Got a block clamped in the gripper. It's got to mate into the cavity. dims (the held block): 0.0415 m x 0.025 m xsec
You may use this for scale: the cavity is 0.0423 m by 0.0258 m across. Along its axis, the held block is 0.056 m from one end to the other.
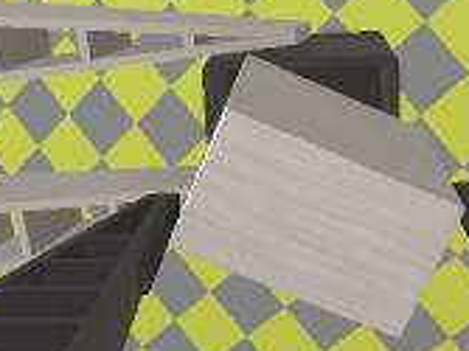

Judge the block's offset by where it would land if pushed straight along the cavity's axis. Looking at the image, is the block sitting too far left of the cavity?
No
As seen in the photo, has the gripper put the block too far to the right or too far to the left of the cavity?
It has put it too far to the right.
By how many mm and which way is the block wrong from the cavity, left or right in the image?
2 mm right
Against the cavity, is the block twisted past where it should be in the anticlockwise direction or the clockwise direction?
clockwise
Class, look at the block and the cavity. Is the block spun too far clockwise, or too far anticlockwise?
clockwise
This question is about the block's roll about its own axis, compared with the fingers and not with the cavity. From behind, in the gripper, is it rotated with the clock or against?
with
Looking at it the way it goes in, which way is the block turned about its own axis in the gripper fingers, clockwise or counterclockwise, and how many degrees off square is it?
25.9° clockwise
